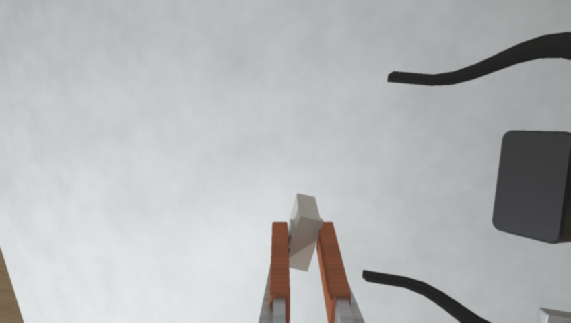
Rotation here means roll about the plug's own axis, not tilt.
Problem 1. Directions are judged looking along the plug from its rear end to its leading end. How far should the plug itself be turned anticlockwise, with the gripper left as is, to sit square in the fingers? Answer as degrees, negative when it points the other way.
14
